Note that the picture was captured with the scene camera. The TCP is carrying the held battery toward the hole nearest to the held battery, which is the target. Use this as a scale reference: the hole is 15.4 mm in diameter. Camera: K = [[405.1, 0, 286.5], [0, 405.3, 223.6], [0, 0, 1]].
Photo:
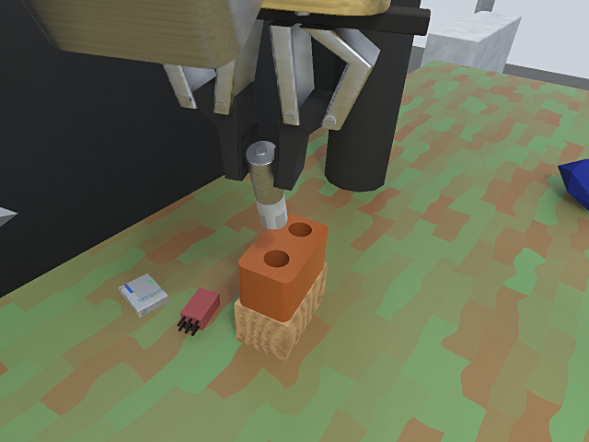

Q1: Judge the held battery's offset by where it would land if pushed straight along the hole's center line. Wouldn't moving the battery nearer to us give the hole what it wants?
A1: No

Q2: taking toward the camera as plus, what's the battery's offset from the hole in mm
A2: +6.1 mm

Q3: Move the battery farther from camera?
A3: Yes

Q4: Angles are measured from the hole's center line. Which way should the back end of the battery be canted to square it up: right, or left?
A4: It should be canted right.

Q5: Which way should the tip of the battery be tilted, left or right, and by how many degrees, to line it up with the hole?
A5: Left, 7 degrees

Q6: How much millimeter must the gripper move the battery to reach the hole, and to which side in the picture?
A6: 1.9 mm to the right

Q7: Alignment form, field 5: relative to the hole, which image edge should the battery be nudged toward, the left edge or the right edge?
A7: Right edge

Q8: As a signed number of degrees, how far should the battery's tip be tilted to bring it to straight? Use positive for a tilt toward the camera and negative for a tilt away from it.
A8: +19°
